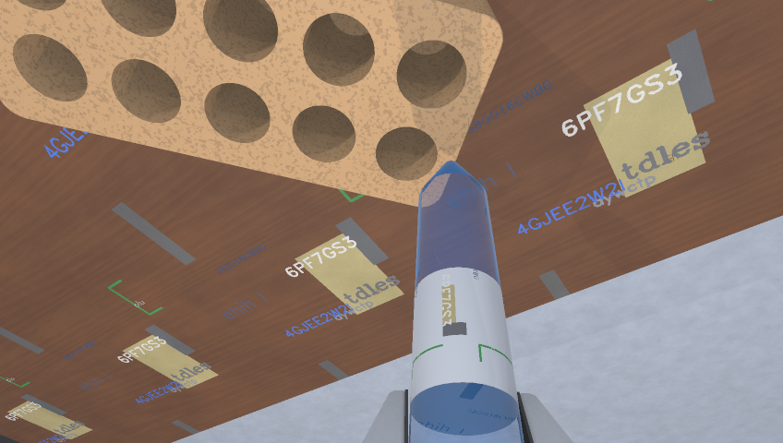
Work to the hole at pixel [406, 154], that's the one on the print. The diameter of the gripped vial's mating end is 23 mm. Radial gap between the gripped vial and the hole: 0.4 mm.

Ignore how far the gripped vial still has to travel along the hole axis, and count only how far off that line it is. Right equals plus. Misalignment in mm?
16 mm
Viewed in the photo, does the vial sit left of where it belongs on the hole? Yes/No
No
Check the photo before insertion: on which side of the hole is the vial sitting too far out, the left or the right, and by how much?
The right, 16 mm
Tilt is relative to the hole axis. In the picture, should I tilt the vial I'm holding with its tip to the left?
Yes
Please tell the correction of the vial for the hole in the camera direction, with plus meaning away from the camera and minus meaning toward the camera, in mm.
-3 mm
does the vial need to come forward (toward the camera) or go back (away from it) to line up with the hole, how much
forward, 3 mm
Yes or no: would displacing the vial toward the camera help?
Yes
